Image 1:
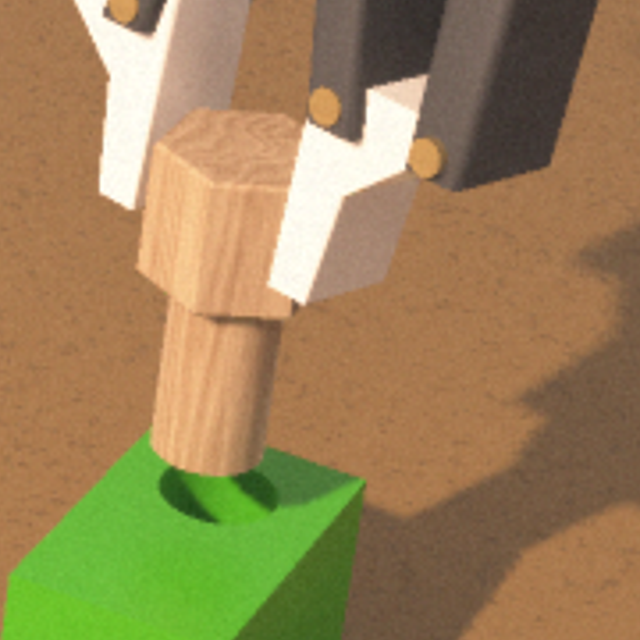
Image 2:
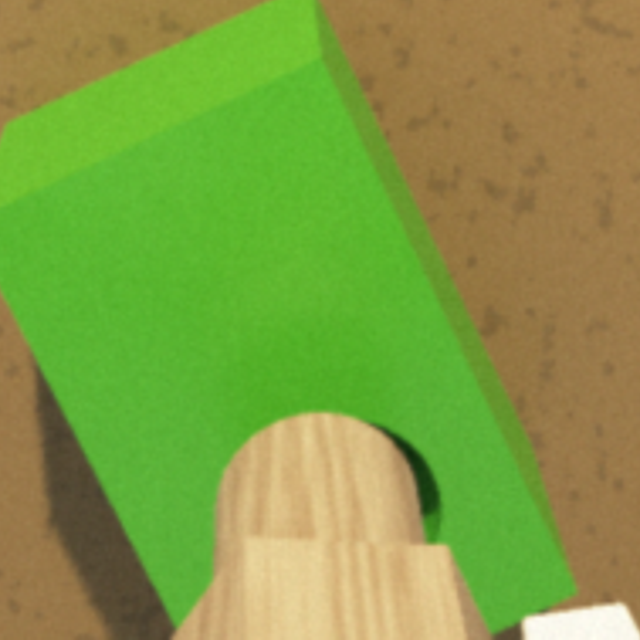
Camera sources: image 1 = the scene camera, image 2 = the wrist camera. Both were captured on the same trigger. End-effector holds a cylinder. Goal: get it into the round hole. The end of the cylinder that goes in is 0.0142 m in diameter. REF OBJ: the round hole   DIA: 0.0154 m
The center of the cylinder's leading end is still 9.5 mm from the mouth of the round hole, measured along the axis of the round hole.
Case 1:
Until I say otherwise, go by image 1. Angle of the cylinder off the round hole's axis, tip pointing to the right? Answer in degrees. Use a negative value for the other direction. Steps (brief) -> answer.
Tip at (207, 445)
30 mm back along its center line: (237, 233)
If it were straight, that would be at (237, 233)
The difference has a component of 0.0 px to the right
At about 8.25 px/mm, that's 0.0 / 8.25 = 0.0 mm
Its tail end leans asin(0.0 / 30) = 0° that way
Answer: 0
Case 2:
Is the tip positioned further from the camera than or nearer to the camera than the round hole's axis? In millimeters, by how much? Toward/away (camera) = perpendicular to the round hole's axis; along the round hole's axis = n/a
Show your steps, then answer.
Image 1: tip at (207, 445), round hole at (218, 491)
Image 2: tip at (317, 509), round hole at (339, 516)
Let g be the gap along the axis, d the offset away from image 1's camera, and s the offset to the right in image 1
s ≈ -2.3 mm
In image 1 it looks 5.4 mm out along the axis: 0.86 g + 0.52 d = 5.4
In image 2 it looks -1.5 mm across the axis (right is positive): 0.63 d - 0.78 s = -1.5
Solving: g = 9.4 mm, d = -5.2 mm
Answer: Nearer, 5.2 mm
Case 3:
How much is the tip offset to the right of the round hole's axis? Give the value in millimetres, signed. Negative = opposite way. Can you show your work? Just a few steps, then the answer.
Tip at (207, 445), round hole at (218, 491)
Gap along the axis ≈ 9.5 mm
Pushed straight in, it lands at (197, 510)
Its miss has a component of 18.0 px to the left
Scale that way ≈ 7.99 px/mm
Offset = 18.0 / 7.99 = 2.3 mm
Answer: -2.3
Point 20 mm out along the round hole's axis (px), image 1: (238, 354)
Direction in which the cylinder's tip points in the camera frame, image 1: [-0.10, 0.92, 0.38]
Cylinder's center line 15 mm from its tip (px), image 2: (325, 621)
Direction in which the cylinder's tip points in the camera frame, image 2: [-0.10, -0.14, 0.99]
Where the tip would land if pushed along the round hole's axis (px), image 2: (312, 449)
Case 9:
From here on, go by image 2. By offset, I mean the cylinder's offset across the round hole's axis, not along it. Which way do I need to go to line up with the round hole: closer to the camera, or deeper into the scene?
Deeper into the scene.
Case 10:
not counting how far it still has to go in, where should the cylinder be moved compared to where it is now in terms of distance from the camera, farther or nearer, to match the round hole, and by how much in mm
farther, 5.5 mm
